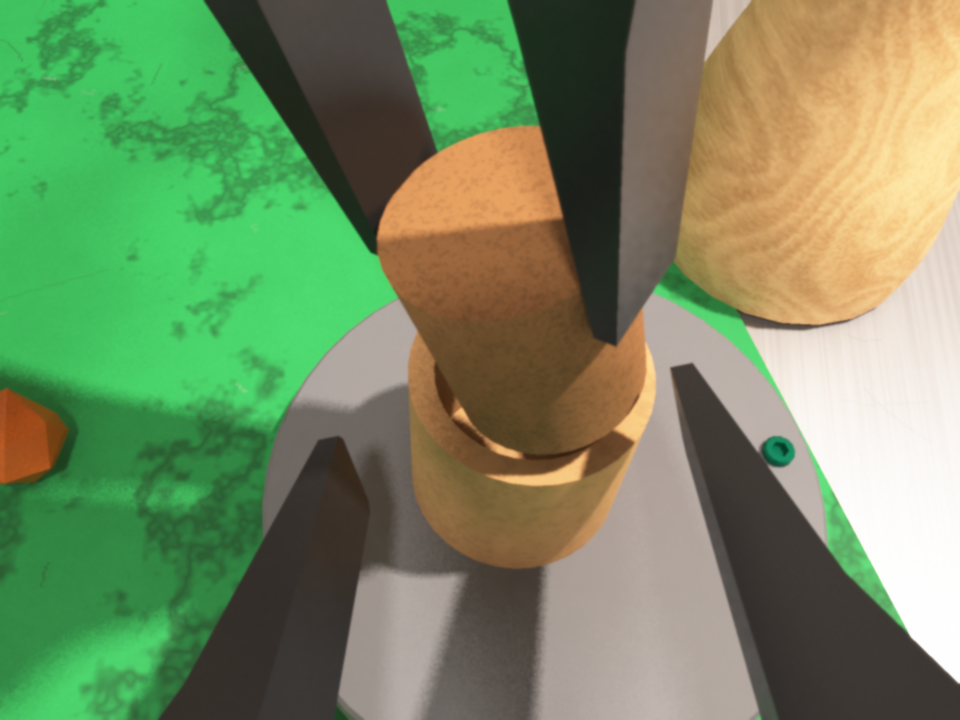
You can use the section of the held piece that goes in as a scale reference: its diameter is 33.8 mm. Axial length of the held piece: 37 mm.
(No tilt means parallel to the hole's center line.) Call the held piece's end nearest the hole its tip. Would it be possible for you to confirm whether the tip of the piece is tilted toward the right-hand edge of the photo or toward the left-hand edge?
It is tilted toward the right-hand edge.
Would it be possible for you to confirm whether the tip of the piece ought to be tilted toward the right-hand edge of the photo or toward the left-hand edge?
It ought to be tilted toward the left-hand edge.
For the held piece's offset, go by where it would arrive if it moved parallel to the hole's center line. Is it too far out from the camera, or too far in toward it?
Too far in toward the camera, 3.3 mm.
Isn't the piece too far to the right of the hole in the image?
Yes
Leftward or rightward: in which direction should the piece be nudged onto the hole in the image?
Leftward
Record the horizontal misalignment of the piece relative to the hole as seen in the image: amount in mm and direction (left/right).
3.1 mm right
